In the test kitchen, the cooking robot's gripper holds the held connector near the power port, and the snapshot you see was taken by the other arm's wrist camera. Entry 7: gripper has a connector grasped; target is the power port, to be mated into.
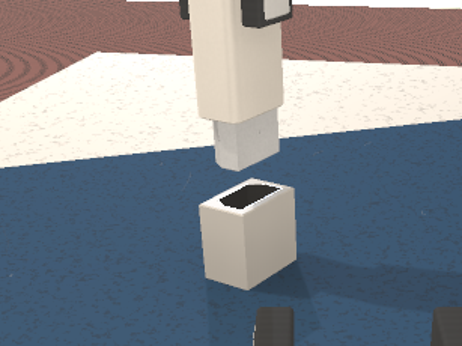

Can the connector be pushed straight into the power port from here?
Yes. It's lined up and straight, so guide it straight in.
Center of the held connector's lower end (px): (244, 158)
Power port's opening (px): (247, 195)
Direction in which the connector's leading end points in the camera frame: [0.03, 0.85, 0.52]
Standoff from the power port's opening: 11.4 mm
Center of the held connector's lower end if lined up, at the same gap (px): (244, 158)
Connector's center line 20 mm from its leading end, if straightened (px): (240, 89)
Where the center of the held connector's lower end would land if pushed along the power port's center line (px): (247, 195)
